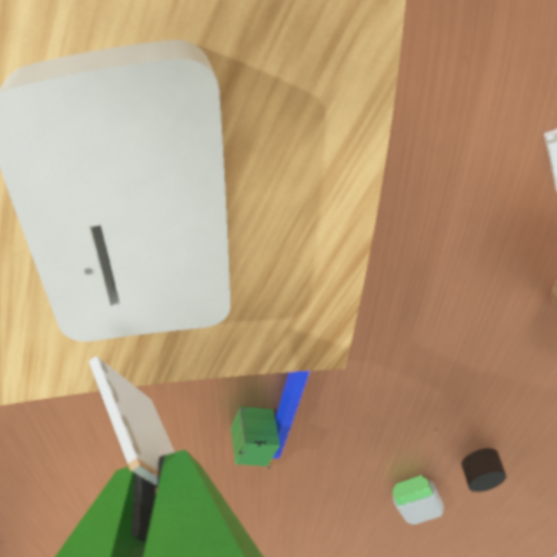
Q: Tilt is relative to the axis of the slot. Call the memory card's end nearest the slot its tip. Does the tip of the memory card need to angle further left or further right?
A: Further right
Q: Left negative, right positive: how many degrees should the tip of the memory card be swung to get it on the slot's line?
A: 17°
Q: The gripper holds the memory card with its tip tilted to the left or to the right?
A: The tip is tilted to the left.
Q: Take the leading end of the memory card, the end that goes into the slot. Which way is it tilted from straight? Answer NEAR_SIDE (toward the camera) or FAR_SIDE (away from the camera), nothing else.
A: FAR_SIDE
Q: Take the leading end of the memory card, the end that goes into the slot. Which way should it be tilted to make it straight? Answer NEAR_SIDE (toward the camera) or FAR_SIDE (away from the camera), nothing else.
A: NEAR_SIDE
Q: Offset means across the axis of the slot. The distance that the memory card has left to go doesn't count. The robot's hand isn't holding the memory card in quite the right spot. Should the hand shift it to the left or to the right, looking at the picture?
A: It should shift it to the left.
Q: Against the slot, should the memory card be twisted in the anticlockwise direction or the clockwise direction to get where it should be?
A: clockwise
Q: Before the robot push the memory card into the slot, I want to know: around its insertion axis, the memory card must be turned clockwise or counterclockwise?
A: Clockwise
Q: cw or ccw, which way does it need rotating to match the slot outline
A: cw
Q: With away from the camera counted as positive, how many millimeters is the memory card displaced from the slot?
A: 21.3 mm
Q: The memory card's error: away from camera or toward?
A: Away from the camera.
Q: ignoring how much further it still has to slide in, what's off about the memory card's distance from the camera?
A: it's too far
